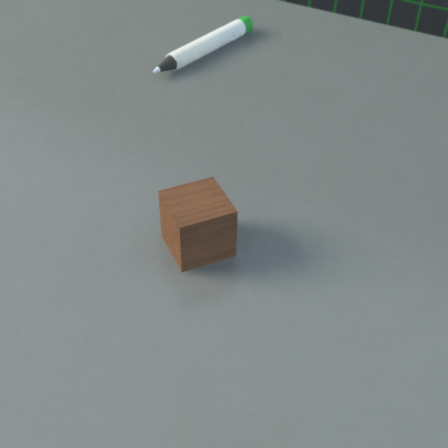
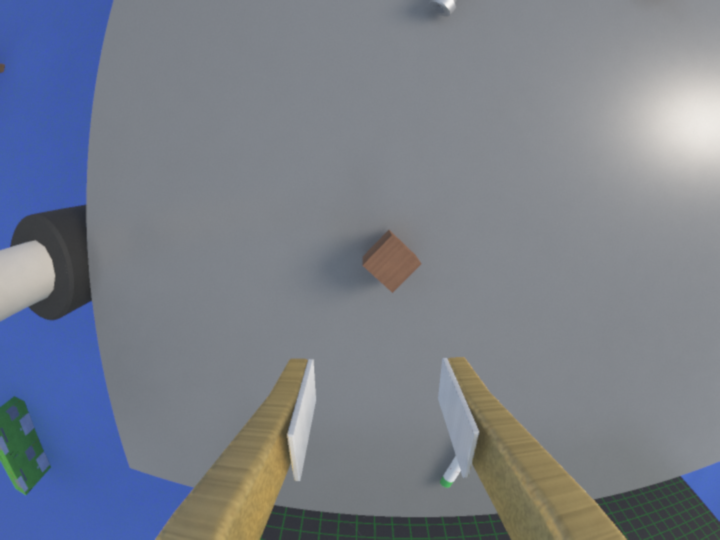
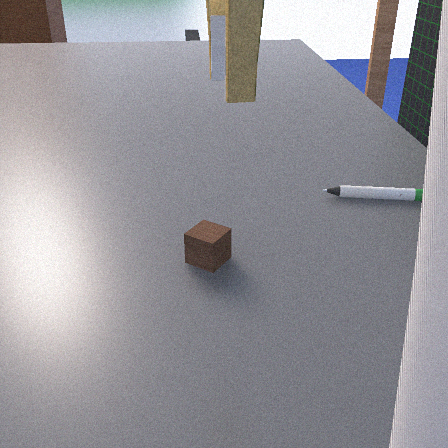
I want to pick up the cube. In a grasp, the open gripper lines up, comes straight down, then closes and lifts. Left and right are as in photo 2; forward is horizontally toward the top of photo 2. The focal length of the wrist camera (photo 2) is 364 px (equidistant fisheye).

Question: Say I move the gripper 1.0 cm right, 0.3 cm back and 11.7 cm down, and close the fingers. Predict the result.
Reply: It slips out as the fingers close.

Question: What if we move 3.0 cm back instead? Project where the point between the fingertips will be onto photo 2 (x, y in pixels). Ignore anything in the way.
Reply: (375, 450)

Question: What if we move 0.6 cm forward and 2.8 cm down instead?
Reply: (375, 328)

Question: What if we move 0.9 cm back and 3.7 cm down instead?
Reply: (373, 352)

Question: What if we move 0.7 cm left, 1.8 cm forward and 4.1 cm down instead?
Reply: (357, 288)
